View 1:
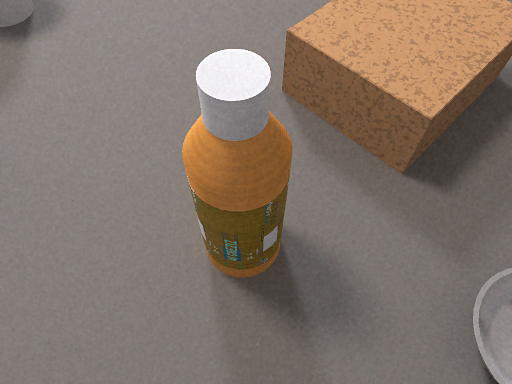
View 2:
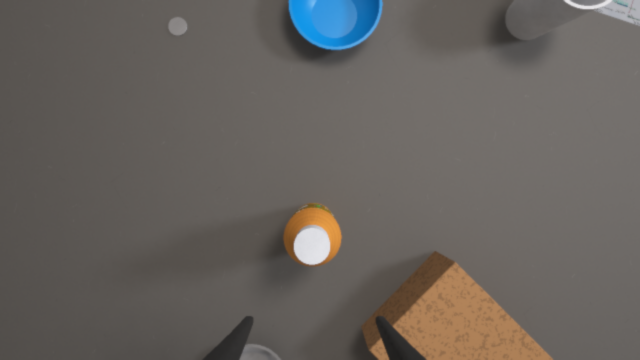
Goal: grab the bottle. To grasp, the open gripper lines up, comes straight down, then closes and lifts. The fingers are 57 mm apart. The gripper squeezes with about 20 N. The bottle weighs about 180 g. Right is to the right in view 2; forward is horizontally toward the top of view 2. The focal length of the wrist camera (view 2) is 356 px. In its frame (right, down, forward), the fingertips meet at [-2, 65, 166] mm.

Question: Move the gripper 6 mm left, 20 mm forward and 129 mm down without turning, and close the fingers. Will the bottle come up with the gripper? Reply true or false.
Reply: true
